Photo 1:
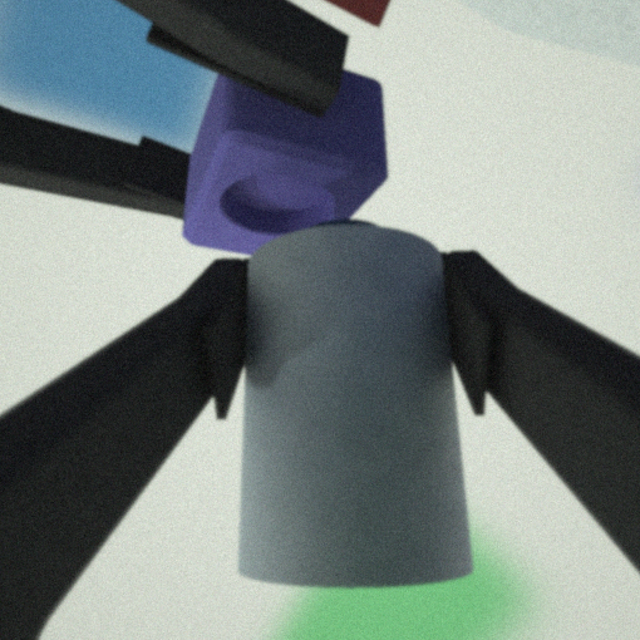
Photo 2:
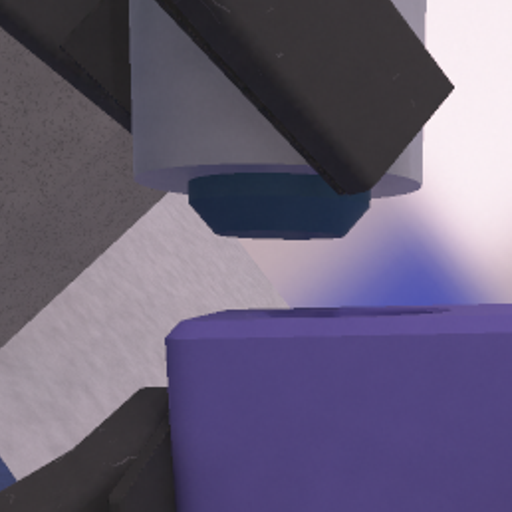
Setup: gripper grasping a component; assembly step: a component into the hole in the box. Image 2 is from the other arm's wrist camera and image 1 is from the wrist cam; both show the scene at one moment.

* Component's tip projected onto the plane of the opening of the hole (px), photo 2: (283, 309)
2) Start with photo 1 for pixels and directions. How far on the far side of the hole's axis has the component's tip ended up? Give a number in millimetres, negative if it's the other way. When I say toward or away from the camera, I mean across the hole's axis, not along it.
-5.4
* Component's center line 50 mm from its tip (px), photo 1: (350, 457)
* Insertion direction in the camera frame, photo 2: [0.02, 0.98, 0.17]
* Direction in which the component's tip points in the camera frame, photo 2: [-0.01, 0.99, 0.15]
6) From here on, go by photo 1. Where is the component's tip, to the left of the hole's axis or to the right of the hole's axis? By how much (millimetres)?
Right, 16.2 mm
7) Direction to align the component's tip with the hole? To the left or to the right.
Left
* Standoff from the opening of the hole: 11.7 mm
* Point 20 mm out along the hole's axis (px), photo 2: (345, 170)
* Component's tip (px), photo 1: (343, 238)
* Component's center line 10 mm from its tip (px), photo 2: (280, 170)
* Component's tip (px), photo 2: (280, 235)
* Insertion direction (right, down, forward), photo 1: [0.00, -0.92, 0.38]
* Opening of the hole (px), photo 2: (349, 311)
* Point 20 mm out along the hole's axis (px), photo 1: (276, 279)
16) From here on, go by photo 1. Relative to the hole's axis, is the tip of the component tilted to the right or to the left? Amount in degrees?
Left, 0.5 degrees
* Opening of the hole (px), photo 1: (278, 208)
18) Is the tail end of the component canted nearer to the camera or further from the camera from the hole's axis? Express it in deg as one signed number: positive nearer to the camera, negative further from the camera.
-2.3
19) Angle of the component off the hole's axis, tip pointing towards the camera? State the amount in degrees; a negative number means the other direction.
2.3
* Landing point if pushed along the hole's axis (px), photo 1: (342, 196)
